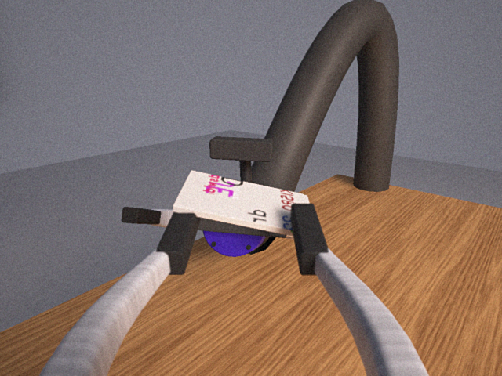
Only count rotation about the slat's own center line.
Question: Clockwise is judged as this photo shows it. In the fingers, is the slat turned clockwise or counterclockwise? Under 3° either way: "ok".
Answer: clockwise
